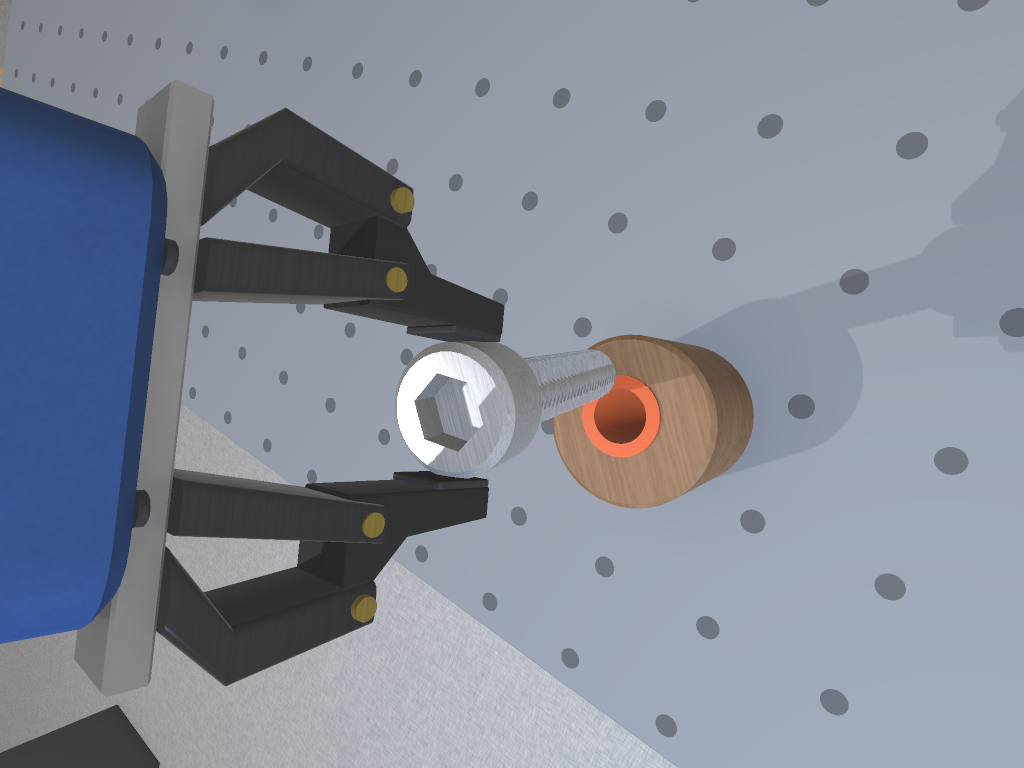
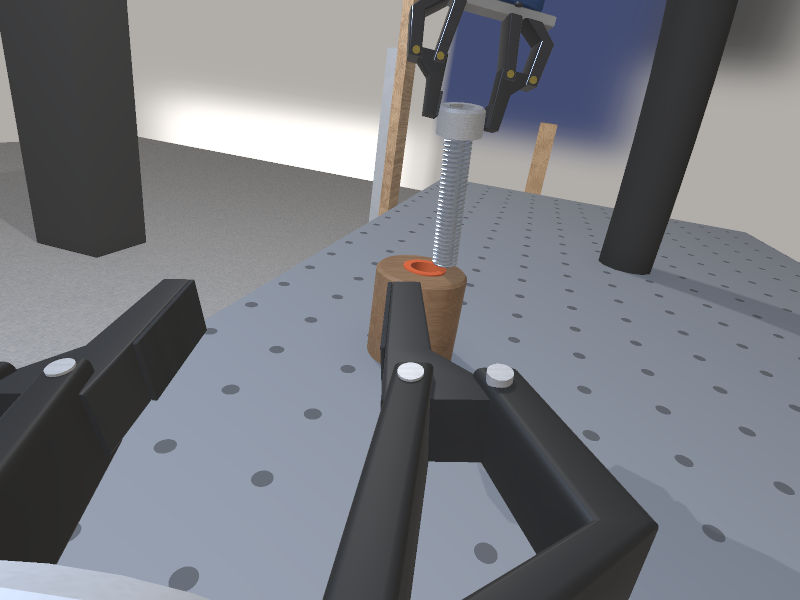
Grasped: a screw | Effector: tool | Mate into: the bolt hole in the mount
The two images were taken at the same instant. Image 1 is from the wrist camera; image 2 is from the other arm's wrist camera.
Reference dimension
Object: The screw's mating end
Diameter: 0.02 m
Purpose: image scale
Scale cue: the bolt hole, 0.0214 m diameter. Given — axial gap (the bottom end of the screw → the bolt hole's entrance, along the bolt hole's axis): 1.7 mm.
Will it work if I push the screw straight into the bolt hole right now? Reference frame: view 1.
Not yet. Tilt the screw's back end 6 degrees toward the top of the picture and 8 degrees away from the viewer, pivoting on its leading end. Shift the screw 17 mm toward the bottom of the picture and 10 mm toward the viewer. Then push it straight in.
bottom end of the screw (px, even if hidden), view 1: (592,373)
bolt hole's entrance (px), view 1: (619,416)
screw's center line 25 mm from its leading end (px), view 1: (572,379)
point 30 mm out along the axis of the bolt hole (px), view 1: (585,420)
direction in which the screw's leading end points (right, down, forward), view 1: [0.41, -0.09, 0.91]
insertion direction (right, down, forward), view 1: [0.54, 0.00, 0.84]
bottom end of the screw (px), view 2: (444,262)
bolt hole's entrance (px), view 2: (425,266)
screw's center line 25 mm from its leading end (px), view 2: (447,232)
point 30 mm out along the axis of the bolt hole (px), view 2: (431,227)
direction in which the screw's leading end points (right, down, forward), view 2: [-0.06, 0.85, 0.53]
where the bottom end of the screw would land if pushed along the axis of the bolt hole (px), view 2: (444,264)
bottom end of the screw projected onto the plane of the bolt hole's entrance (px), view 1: (593,373)

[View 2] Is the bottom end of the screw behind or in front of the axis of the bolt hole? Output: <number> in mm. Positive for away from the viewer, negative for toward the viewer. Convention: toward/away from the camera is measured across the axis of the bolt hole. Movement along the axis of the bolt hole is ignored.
14

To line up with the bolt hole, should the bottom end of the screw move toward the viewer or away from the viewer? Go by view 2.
toward
